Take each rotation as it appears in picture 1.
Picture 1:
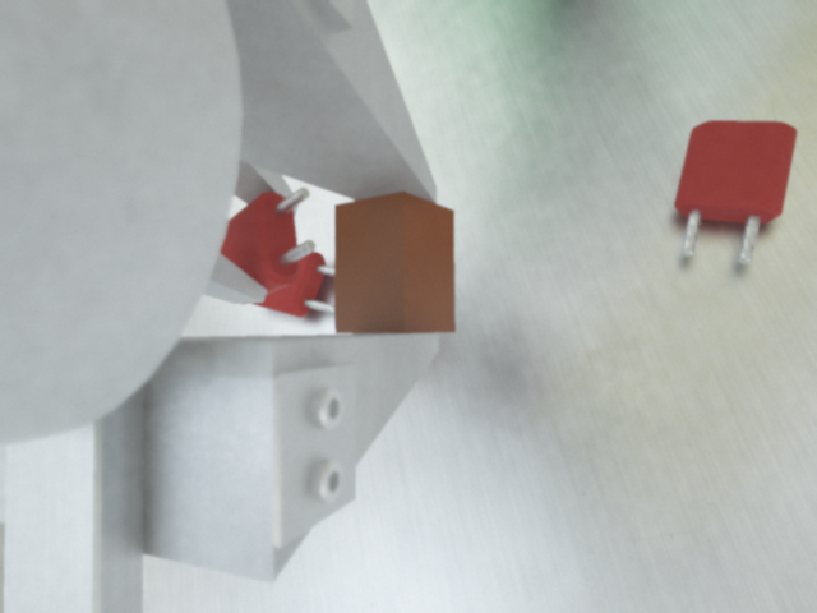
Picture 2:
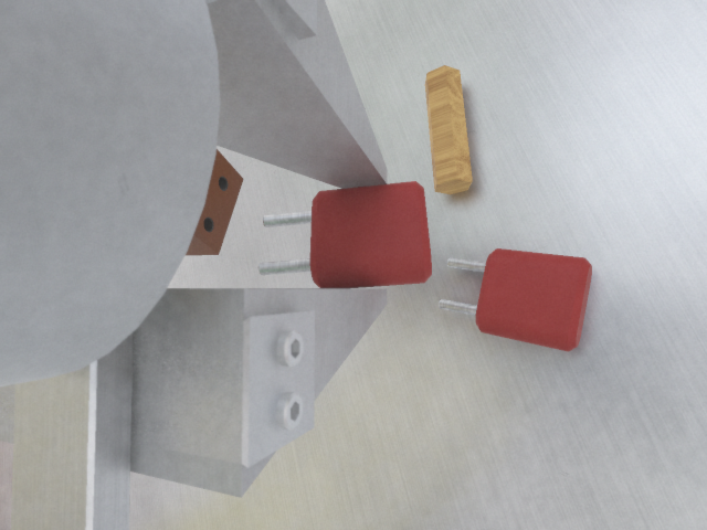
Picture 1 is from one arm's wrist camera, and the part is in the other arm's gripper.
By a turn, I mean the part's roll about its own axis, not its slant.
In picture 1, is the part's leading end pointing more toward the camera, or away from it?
toward
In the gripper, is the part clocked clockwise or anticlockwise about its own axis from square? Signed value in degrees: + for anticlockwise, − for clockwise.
25
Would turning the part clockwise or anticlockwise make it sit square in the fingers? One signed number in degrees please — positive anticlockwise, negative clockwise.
-25
